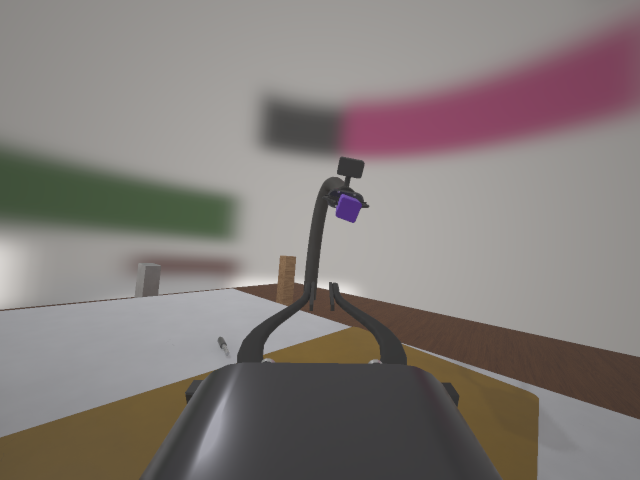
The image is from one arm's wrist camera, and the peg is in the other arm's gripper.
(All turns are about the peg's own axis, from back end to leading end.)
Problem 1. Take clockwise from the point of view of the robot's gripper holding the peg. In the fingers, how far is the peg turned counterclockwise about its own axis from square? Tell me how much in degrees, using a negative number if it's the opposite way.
9
